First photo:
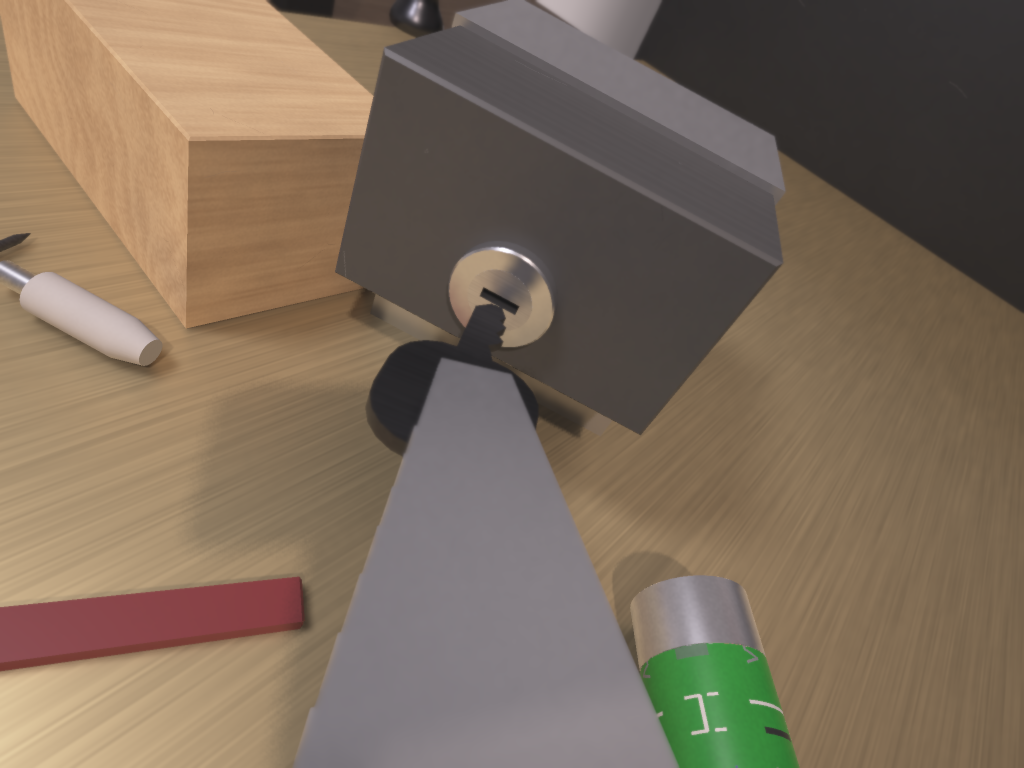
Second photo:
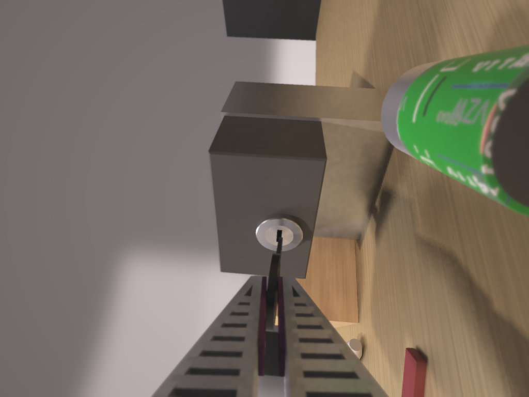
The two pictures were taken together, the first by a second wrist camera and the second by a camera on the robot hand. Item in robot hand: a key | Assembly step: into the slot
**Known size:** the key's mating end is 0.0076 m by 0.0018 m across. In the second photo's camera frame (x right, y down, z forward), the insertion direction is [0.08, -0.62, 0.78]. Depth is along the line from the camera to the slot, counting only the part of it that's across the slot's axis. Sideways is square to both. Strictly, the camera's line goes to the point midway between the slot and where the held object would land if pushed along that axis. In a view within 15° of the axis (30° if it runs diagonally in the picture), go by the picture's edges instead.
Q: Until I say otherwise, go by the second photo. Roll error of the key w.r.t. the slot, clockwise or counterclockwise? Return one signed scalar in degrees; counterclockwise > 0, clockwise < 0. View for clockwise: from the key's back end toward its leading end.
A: 2

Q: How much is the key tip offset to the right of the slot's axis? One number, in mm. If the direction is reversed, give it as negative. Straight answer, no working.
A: 0.8

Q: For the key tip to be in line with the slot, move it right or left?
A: Left

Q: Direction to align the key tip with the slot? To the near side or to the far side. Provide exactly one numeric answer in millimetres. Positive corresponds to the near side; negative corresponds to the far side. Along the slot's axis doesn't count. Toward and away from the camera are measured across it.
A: -0.1

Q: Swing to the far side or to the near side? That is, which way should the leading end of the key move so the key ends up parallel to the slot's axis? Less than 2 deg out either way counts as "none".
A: Near side

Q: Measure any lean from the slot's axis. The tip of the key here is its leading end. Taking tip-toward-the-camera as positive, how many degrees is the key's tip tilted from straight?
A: -6 degrees
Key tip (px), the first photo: x=495, y=309
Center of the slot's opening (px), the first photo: x=499, y=301
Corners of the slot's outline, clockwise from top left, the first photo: x=483, y=286, x=519, y=306, x=515, y=315, x=479, y=296
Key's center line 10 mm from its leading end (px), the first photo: x=484, y=335
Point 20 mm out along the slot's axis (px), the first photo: x=463, y=354
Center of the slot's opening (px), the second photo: x=279, y=235
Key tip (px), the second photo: x=280, y=239
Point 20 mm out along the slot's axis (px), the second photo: x=277, y=269
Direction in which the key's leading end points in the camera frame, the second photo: [0.13, -0.52, 0.84]
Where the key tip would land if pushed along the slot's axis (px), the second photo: x=281, y=235
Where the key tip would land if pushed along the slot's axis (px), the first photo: x=498, y=304

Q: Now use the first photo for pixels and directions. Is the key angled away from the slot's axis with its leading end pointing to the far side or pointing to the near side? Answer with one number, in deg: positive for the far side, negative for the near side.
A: 4

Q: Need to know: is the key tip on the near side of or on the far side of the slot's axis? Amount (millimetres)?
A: 0.8 mm to the far side

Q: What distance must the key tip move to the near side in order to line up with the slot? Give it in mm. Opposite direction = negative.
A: 0.8
